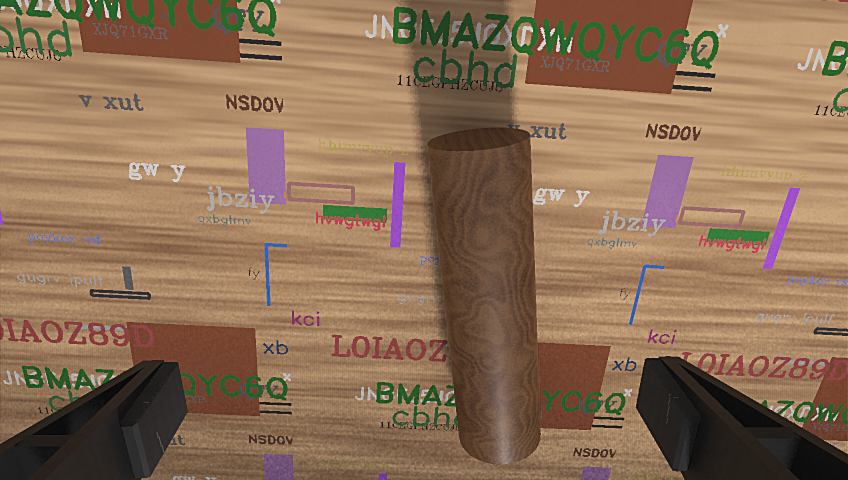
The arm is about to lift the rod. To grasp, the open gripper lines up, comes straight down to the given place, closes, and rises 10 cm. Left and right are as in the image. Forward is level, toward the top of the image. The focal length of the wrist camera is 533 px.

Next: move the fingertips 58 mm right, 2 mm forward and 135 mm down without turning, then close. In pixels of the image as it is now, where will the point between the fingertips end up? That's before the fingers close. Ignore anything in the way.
(559, 162)

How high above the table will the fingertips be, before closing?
25 mm

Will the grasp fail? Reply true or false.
true

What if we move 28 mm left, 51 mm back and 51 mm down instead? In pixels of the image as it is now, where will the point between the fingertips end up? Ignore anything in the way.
(316, 422)
